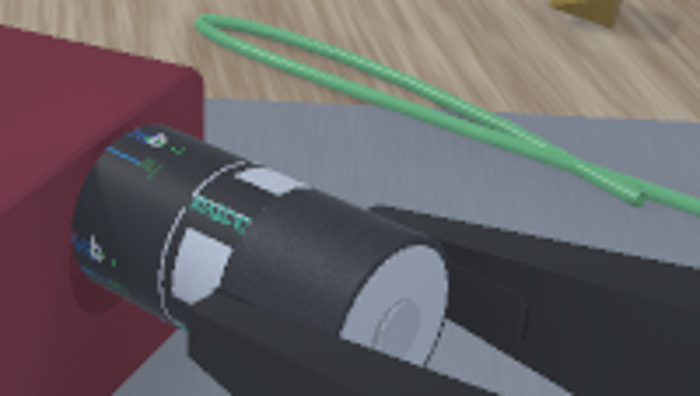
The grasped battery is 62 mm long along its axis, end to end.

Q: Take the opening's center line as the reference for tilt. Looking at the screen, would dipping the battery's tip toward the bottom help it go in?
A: Yes
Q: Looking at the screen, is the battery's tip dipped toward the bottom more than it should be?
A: No
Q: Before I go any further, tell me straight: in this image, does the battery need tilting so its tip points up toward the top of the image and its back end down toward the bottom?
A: No
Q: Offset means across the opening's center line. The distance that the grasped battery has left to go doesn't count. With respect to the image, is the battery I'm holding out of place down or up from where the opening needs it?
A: up
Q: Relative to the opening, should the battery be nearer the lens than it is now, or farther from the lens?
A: Farther
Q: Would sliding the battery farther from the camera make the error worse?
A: No
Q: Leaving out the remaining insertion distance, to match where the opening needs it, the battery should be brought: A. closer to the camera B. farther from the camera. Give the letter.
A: B
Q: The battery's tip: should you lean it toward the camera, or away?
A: toward
